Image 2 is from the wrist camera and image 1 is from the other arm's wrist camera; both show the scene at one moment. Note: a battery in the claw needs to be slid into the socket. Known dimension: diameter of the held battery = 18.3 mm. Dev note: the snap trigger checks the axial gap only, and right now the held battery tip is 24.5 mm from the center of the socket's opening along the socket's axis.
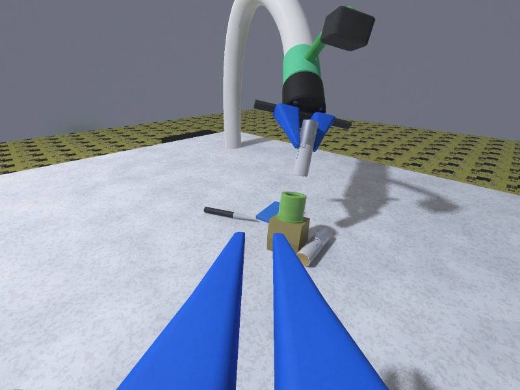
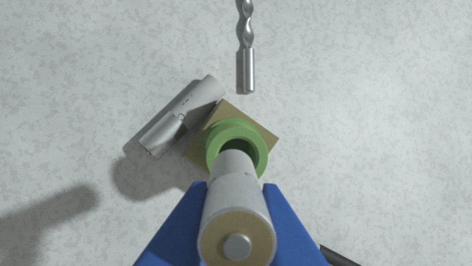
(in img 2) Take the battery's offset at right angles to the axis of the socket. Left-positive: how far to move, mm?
-4.3 mm
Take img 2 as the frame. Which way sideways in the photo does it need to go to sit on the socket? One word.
right
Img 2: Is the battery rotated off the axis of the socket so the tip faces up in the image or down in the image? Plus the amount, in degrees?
1° up
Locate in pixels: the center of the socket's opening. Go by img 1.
[293, 194]
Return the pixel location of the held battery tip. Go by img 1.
[300, 175]
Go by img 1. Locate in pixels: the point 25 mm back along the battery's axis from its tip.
[304, 154]
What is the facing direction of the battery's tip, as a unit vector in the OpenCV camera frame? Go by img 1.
[-0.16, 0.97, 0.19]
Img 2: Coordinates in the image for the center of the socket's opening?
[237, 157]
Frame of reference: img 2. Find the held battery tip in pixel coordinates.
[232, 169]
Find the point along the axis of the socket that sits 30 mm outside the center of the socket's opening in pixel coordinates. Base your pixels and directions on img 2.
[243, 172]
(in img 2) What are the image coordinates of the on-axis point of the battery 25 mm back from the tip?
[233, 188]
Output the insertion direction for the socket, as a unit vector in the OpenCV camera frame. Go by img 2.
[-0.09, -0.13, 0.99]
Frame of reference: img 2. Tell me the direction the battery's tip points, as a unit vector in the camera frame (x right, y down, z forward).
[-0.03, -0.15, 0.99]
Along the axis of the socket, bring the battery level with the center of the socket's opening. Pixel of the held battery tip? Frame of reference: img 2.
[228, 158]
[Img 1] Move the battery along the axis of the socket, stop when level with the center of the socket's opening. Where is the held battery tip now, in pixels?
[297, 194]
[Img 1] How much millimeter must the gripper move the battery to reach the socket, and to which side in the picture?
4.0 mm to the left
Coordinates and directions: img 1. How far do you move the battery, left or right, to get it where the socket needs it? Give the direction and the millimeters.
4.0 mm left
